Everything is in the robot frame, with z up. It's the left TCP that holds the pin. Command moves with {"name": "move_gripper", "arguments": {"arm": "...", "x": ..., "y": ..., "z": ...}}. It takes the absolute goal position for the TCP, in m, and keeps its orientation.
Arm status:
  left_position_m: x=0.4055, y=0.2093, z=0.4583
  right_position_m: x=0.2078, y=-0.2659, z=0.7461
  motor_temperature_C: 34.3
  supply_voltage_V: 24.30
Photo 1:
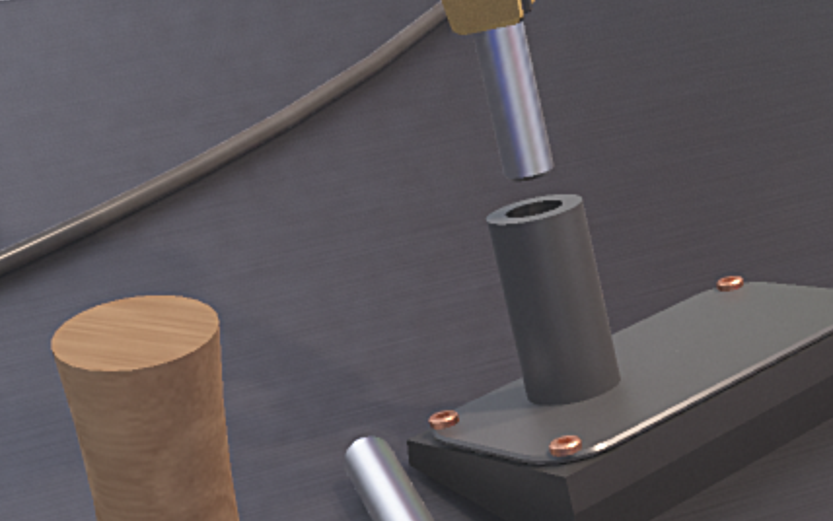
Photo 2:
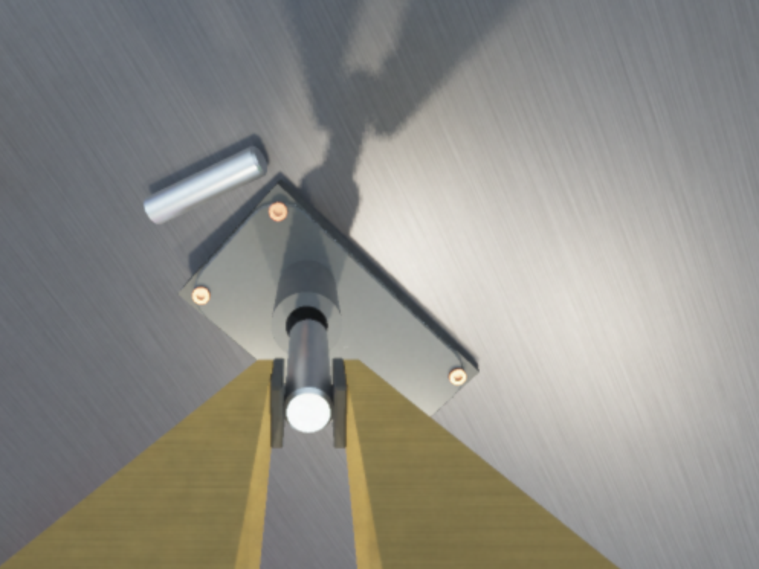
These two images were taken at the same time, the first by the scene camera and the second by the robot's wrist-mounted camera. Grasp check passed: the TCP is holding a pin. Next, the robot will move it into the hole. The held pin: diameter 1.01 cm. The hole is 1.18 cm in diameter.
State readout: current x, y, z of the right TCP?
x=0.2078, y=-0.2659, z=0.7461
